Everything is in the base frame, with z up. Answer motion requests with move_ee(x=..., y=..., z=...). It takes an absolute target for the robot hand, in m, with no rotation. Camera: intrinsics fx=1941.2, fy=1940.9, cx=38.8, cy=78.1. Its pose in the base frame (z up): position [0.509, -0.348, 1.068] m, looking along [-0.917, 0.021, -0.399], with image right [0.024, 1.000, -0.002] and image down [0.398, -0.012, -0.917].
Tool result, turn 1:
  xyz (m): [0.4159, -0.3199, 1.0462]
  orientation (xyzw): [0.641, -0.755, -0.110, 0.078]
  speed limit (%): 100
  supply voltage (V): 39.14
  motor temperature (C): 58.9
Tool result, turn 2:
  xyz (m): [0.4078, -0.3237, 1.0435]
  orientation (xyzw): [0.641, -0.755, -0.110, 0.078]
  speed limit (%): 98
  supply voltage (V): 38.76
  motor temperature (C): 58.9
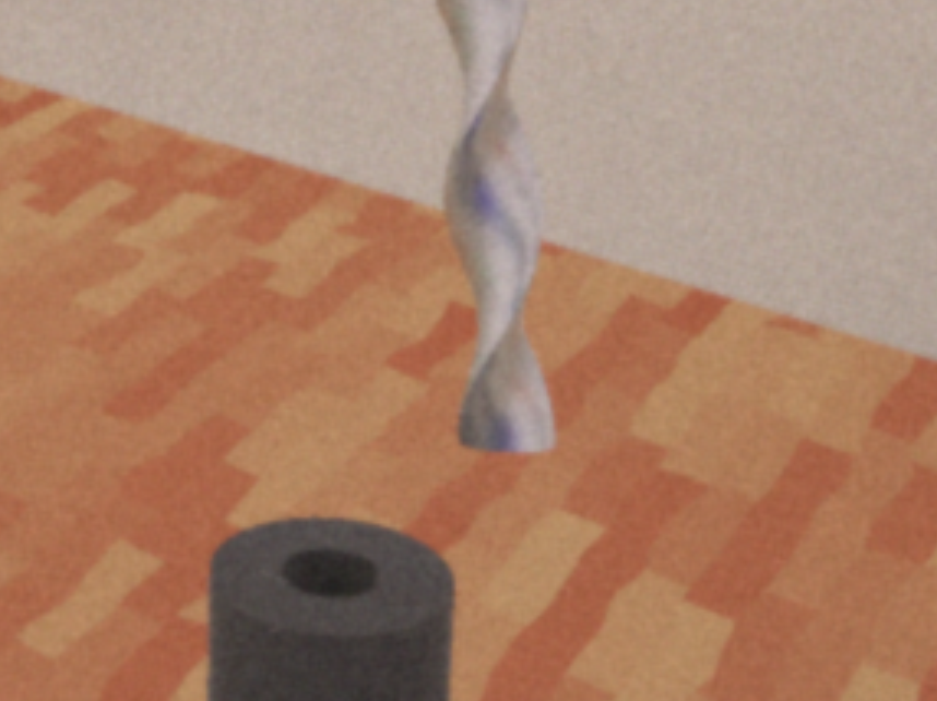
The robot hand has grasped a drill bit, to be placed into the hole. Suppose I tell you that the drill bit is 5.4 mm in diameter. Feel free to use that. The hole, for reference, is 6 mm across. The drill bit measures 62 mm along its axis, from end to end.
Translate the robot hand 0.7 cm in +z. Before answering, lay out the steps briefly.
Now at [0.4078, -0.3237, 1.0435]
Move by [0.0000, 0.0000, 0.0070]
x: 0.4078 + 0.0000 = 0.4078
y: -0.3237 + 0.0000 = -0.3237
z: 1.0435 + 0.0070 = 1.0505
=> move_ee(x=0.4078, y=-0.3237, z=1.0505)
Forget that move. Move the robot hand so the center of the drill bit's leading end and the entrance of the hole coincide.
move_ee(x=0.4060, y=-0.3328, z=1.0333)
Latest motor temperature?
58.9 C
